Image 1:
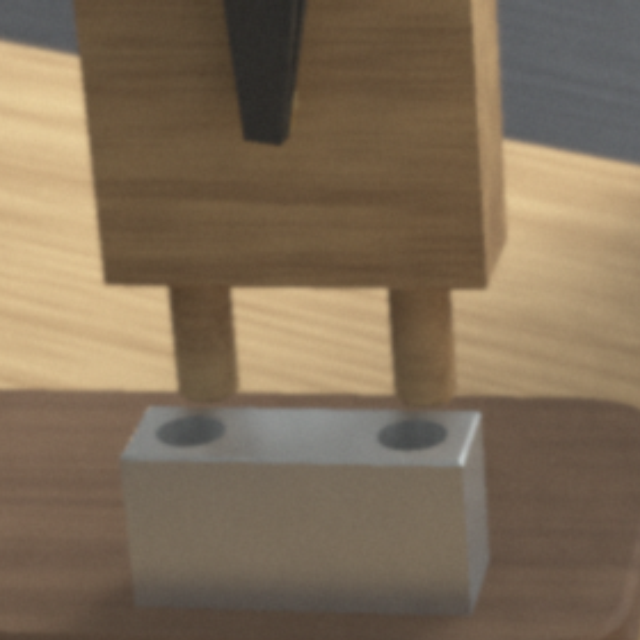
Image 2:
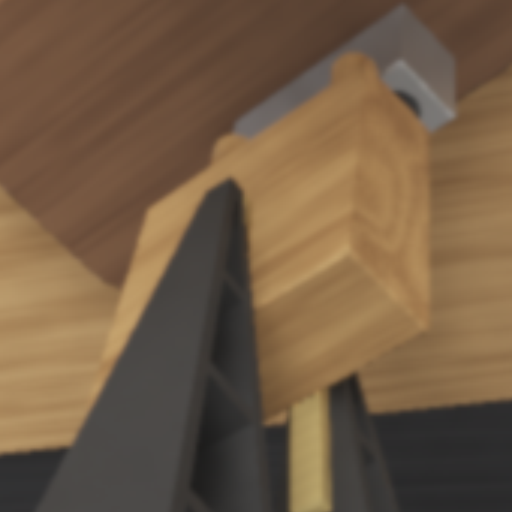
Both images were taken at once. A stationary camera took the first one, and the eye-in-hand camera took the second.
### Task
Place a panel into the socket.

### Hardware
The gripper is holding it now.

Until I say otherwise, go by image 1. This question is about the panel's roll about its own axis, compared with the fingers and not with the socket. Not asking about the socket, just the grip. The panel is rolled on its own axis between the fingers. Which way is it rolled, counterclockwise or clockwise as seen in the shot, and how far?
Counterclockwise, 6°

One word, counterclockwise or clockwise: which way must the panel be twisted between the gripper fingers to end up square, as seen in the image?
clockwise

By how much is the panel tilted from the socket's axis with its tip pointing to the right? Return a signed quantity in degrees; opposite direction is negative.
0

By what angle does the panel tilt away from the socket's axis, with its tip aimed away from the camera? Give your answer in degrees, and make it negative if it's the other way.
0

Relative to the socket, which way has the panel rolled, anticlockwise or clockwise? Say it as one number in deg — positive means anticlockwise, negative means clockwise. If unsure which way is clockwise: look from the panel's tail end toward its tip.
-1

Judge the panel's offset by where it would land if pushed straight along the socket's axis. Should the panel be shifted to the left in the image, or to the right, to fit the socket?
It should be shifted to the left.

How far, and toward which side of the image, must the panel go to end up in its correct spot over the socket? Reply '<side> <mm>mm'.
left 2.1mm

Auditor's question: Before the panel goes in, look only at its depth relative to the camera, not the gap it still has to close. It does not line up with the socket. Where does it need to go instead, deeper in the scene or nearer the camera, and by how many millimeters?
Nearer the camera, 9.3 mm
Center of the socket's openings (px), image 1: (300, 433)
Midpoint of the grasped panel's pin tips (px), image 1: (317, 394)
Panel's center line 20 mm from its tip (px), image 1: (303, 224)
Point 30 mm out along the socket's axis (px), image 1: (279, 171)
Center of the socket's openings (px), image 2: (335, 152)
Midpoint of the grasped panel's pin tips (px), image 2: (294, 111)
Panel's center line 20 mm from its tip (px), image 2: (281, 188)
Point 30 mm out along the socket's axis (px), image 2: (321, 278)
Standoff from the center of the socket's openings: 0.1 mm
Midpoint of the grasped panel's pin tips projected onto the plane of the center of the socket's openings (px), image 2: (294, 111)
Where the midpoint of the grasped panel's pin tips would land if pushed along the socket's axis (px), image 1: (317, 395)
